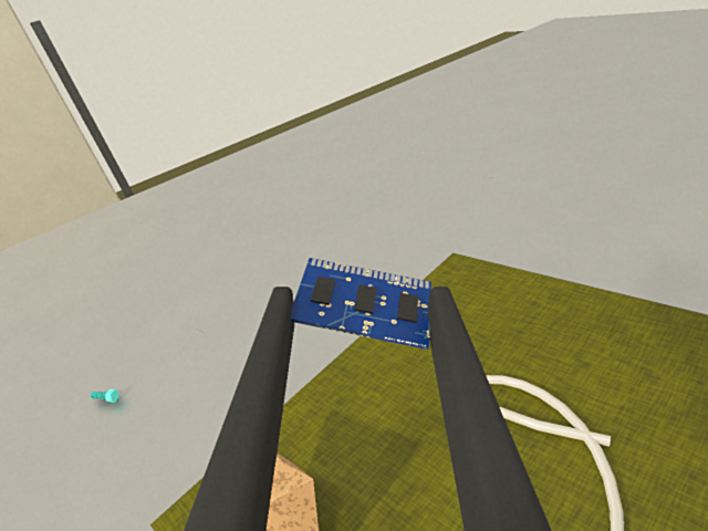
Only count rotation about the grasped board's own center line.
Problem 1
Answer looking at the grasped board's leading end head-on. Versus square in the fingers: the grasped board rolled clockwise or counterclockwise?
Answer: Counterclockwise
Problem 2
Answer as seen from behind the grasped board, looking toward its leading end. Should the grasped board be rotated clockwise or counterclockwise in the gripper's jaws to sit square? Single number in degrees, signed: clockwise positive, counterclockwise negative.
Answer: -8
